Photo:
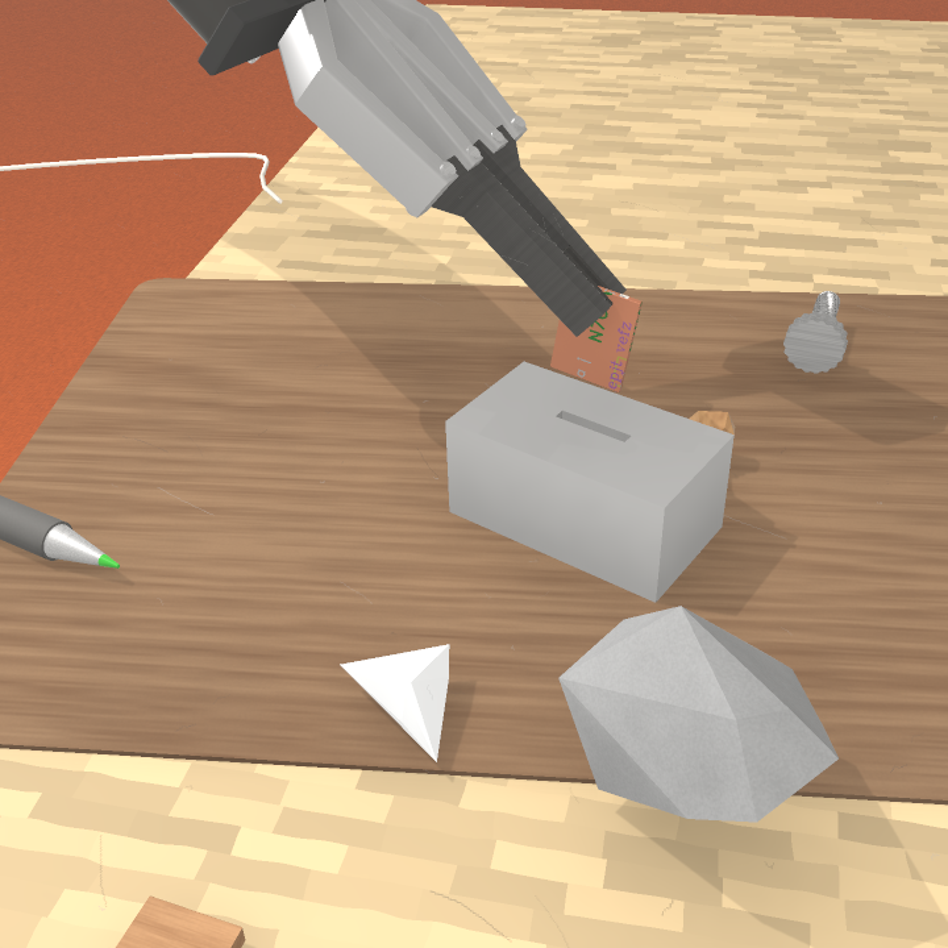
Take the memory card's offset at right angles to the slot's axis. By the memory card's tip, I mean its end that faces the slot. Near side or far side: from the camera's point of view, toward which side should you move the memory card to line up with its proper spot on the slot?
Near side
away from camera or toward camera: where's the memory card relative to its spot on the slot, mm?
away from camera, 1.6 mm
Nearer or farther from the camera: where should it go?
nearer
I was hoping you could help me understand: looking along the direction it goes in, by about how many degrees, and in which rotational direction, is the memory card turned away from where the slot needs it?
8.7° counterclockwise
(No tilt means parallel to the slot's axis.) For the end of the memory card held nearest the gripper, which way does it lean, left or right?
right
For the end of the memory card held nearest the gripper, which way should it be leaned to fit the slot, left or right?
left
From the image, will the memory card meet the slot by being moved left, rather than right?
No
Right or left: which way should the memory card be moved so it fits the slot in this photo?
right
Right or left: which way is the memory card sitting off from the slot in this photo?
left
